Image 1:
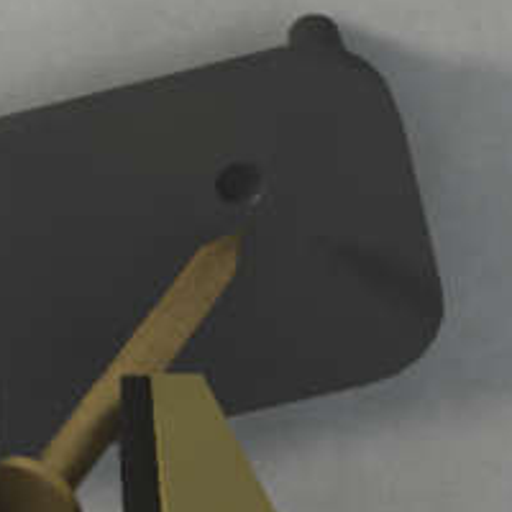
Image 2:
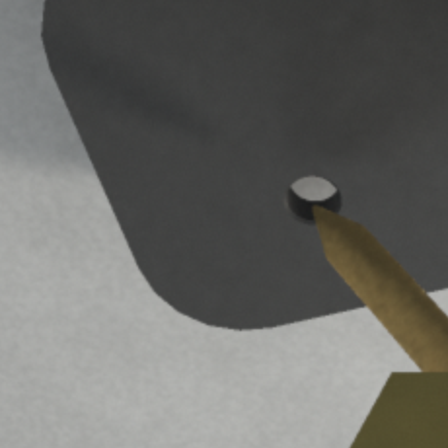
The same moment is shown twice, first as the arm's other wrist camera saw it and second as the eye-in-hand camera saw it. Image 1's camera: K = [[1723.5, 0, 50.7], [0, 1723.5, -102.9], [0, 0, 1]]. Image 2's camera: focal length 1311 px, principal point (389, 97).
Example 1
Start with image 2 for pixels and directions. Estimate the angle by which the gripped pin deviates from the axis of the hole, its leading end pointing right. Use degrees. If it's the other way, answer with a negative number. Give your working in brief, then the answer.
Leading end at (315, 208)
10 mm back along its center line: (376, 277)
If it were straight, that would be at (308, 287)
The difference has a component of 67.3 px right
At about 14.39 px/mm, that's 67.3 / 14.39 = 4.7 mm
Its tail end leans asin(4.7 / 10) = 28° that way, so its leading end points left
=> -28
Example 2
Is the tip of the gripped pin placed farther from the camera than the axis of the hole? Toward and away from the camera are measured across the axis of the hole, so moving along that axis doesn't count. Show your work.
Image 2: leading end at (315, 208), hole at (312, 200)
Image 1: leading end at (239, 233), hole at (240, 185)
Let g be the gap along the axis, d the offset away from image 2's camera, and s the offset to the right in image 2
s ≈ 0.3 mm
In image 2 it looks 0.6 mm out along the axis: 0.54 g + 0.84 d = 0.6
In image 1 it looks 4.1 mm out along the axis: 0.54 g - 0.8 d - 0.26 s = 4.1
Solving: g = 4.5 mm, d = -2.2 mm
=> no
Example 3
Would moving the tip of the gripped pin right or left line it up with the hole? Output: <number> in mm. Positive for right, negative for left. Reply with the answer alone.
-0.3
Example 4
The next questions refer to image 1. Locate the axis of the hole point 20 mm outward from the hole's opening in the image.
(266, 317)
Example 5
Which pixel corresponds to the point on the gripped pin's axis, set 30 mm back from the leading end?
(89, 430)
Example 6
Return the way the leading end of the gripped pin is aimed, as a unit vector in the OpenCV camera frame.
[0.46, -0.34, 0.82]
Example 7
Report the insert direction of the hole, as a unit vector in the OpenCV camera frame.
[-0.01, -0.38, 0.93]
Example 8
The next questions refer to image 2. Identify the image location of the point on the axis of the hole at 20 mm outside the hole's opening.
(297, 363)
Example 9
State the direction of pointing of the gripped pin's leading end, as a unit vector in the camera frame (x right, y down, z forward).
[-0.47, -0.42, 0.78]
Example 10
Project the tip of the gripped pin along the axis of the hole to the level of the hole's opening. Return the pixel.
(318, 177)
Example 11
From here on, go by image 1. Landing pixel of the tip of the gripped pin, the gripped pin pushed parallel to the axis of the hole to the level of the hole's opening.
(233, 205)
